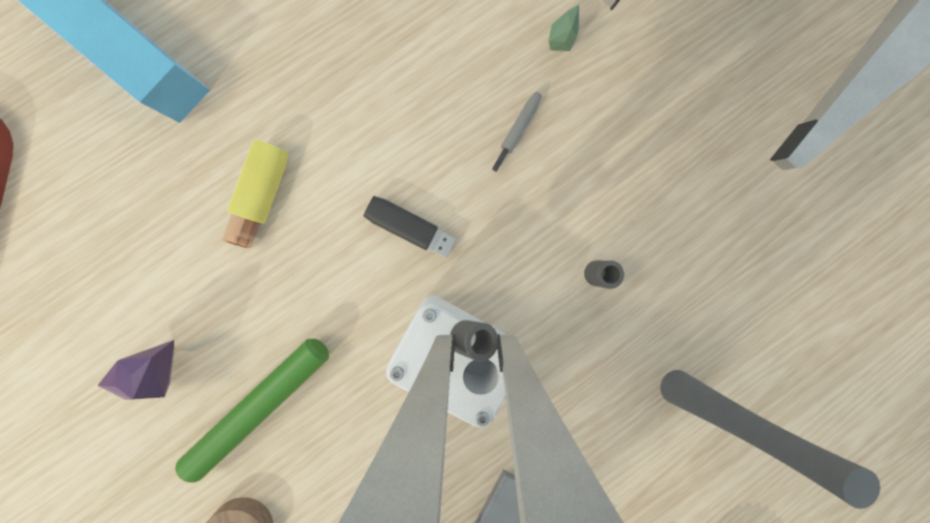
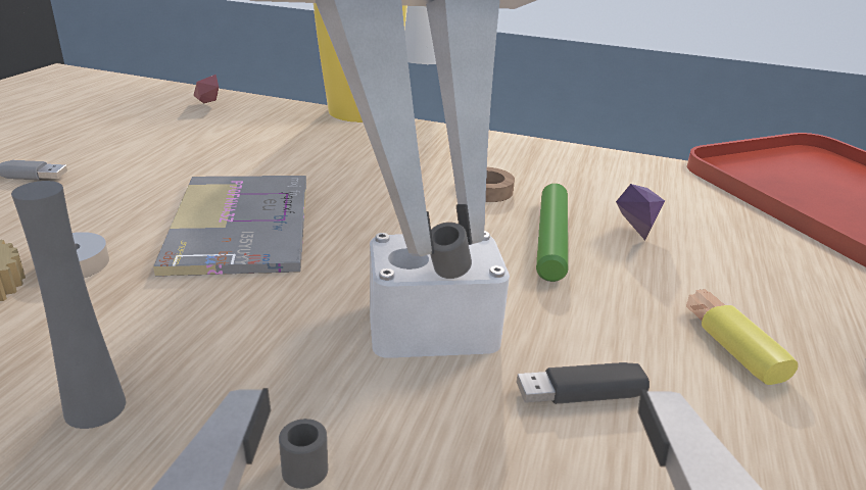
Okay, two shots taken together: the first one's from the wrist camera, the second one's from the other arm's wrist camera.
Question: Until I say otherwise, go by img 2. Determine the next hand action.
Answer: Swing the grasped insert's back end 13° right and 18° farther from the camera, pivoting on its leading end. Shift the grasped insert 18.1 mm left and 10.7 mm farther from the camera. Then slide it straight in.
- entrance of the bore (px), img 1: (481, 376)
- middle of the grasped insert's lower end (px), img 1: (465, 337)
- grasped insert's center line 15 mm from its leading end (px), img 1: (480, 341)
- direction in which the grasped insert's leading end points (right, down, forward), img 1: [-0.42, 0.09, 0.90]
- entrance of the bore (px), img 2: (408, 258)
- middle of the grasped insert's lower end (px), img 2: (452, 263)
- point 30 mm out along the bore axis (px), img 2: (410, 193)
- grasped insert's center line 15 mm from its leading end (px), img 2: (446, 238)
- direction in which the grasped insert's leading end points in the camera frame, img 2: [0.18, 0.68, 0.71]
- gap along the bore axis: 5.1 mm
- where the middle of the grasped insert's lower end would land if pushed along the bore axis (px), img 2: (451, 274)
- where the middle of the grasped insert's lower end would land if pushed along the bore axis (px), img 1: (464, 334)
